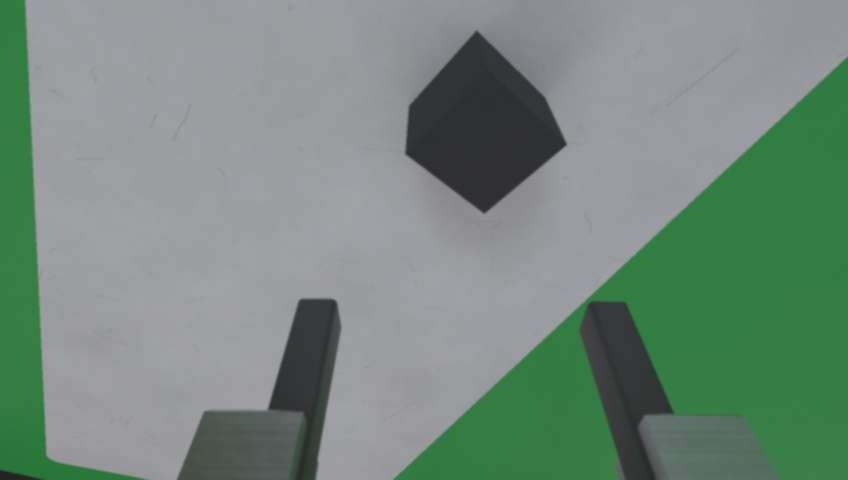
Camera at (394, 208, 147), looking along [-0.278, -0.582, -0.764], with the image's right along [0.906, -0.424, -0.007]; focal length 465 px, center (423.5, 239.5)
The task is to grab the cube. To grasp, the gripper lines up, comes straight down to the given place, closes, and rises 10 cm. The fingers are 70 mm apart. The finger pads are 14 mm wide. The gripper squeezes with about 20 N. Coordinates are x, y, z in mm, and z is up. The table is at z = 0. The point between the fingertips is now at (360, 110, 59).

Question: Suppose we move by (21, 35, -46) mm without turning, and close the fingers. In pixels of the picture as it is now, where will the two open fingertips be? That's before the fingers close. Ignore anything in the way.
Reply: (361, 112) and (588, 114)

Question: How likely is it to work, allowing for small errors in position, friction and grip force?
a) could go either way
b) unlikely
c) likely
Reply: c

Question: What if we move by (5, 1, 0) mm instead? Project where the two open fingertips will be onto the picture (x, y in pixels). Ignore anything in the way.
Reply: (353, 306) and (600, 308)

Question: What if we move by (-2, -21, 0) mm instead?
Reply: (369, 356) and (591, 358)

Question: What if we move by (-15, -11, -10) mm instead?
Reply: (324, 323) and (538, 325)

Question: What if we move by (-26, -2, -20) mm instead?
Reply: (285, 294) and (491, 296)

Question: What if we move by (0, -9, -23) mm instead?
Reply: (363, 276) and (570, 278)

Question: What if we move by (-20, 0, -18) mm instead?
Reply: (294, 290) and (507, 292)

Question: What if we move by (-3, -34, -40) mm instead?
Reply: (392, 289) and (567, 291)

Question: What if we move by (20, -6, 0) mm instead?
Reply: (410, 308) and (656, 310)
